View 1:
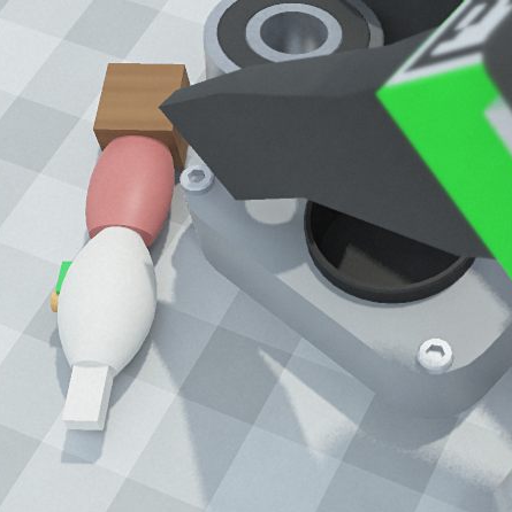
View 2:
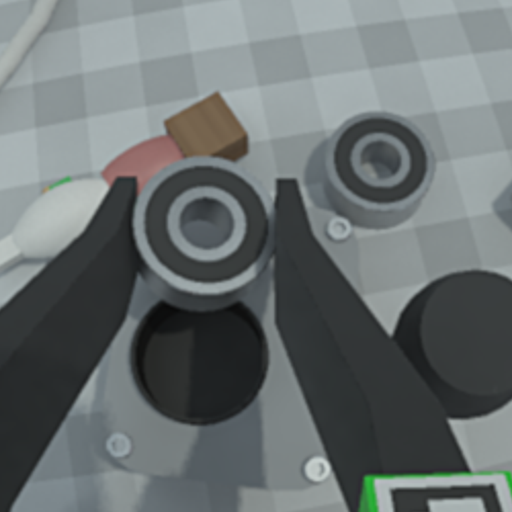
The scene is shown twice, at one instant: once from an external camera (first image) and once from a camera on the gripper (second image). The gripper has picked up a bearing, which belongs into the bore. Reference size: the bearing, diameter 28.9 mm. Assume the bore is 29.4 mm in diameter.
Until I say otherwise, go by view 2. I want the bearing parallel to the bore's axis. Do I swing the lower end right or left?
right
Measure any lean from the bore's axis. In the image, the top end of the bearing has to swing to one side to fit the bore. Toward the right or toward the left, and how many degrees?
Toward the left, 10°
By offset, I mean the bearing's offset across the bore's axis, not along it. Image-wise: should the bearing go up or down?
Down
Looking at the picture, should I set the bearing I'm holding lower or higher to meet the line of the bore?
lower
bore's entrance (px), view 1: (393, 215)
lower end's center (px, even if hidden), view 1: (294, 97)
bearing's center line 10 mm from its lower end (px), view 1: (294, 50)
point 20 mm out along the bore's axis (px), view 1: (388, 143)
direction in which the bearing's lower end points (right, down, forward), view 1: [-0.08, 0.63, 0.77]
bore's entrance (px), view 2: (198, 354)
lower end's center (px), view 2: (200, 244)
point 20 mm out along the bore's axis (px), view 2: (189, 337)
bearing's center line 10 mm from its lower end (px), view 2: (204, 229)
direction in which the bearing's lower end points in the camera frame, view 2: [-0.17, 0.34, 0.93]
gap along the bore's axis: 16.9 mm
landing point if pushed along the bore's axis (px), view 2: (206, 267)
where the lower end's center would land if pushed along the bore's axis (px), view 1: (305, 159)
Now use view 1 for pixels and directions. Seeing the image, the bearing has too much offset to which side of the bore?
The left
